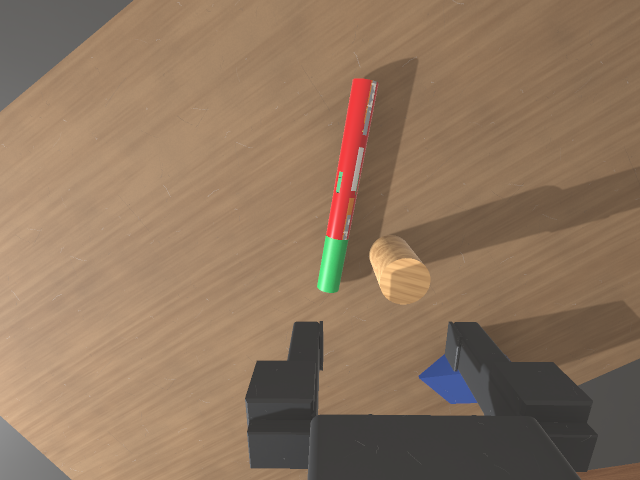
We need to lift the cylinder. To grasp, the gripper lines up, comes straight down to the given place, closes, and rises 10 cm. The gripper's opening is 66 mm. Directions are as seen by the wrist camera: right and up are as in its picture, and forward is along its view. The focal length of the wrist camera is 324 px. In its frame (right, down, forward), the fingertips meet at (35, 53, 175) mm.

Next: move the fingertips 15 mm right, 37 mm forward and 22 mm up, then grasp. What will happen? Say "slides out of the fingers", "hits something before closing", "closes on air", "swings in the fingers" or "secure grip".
secure grip

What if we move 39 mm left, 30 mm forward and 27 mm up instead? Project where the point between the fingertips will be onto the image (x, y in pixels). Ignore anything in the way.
(312, 280)

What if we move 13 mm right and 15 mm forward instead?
(401, 329)
